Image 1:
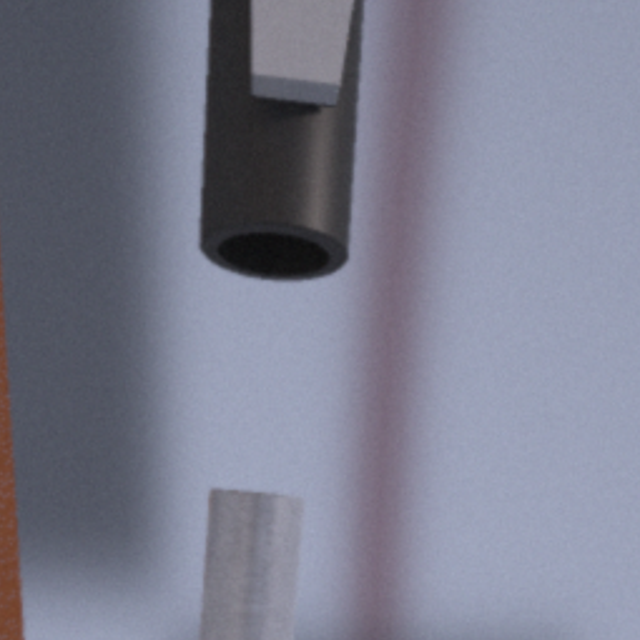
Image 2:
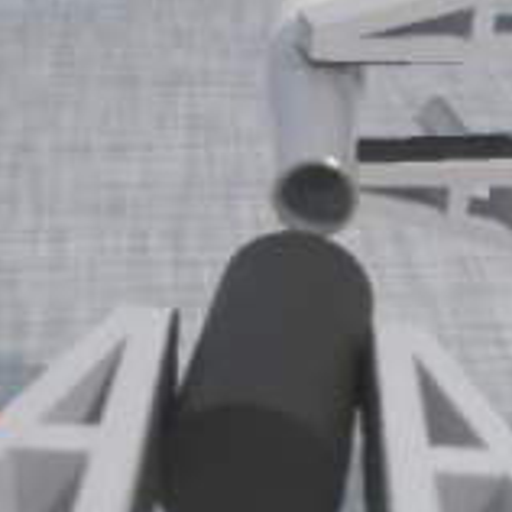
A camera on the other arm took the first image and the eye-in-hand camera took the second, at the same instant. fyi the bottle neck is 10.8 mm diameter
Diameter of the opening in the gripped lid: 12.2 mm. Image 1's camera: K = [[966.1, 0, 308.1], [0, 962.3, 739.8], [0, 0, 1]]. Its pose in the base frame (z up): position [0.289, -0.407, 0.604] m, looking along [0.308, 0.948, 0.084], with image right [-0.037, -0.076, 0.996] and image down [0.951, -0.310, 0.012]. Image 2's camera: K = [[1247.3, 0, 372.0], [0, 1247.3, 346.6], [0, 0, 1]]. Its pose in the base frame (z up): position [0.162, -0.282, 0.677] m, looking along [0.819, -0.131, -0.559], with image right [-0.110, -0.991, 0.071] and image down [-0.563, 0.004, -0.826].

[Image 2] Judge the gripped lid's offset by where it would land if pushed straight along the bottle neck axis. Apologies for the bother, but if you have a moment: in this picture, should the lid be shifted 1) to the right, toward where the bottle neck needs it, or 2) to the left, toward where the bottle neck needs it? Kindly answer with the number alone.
1
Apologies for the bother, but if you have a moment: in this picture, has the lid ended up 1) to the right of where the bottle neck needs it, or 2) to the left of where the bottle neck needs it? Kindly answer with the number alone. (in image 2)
2
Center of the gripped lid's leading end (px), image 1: [273, 255]
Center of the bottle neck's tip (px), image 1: [257, 493]
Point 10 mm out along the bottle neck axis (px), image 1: [264, 400]
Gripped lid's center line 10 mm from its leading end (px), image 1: [279, 157]
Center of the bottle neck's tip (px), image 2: [315, 199]
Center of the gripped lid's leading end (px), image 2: [296, 299]
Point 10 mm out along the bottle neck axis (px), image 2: [314, 235]
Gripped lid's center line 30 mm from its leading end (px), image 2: [250, 474]
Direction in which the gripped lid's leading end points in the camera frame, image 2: [0.08, -0.52, 0.85]
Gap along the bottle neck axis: 25 mm
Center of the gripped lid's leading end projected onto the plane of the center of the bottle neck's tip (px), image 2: [300, 200]
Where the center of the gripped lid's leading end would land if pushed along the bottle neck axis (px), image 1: [255, 493]
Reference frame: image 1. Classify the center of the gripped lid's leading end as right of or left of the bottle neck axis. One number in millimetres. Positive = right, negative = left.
0
